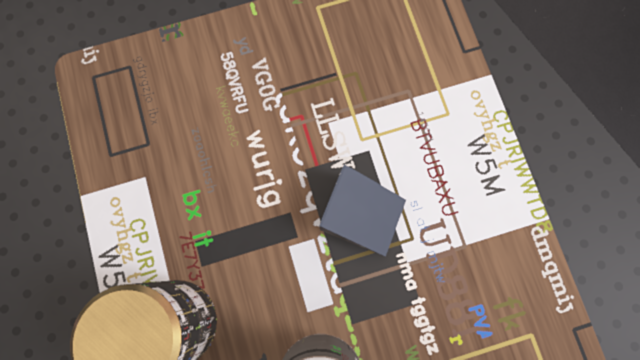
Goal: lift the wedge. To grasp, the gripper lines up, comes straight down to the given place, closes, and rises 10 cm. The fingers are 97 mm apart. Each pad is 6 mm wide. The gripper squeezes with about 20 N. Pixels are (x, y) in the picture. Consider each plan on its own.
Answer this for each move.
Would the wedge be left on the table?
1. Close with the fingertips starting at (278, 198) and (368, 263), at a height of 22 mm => Yes.
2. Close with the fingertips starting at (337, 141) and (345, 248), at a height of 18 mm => Yes.
